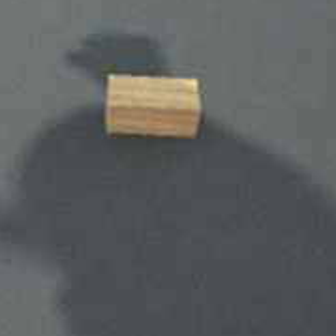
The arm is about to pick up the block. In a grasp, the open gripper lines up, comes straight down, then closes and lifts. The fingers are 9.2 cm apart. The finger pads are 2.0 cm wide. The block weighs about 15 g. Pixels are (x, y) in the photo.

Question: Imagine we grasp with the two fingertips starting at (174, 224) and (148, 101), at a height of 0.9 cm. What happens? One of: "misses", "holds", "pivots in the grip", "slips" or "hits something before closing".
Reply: hits something before closing
